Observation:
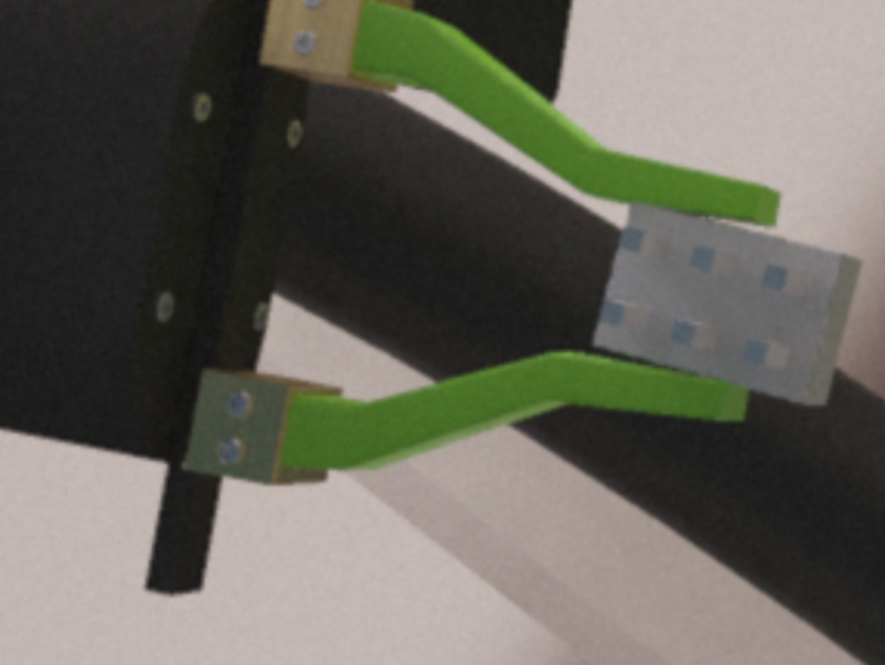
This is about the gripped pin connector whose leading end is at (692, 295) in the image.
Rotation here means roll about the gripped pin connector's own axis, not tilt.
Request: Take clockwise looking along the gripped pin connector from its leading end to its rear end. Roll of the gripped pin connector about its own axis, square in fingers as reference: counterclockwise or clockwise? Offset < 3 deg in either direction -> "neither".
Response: clockwise
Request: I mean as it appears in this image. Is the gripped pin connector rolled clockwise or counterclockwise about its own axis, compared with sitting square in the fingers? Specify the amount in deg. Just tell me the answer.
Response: clockwise, 5 deg
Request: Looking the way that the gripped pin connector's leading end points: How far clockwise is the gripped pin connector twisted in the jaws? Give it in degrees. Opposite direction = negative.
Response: -5
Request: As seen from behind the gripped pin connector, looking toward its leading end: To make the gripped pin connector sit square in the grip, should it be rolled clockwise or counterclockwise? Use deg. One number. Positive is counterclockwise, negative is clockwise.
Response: -5
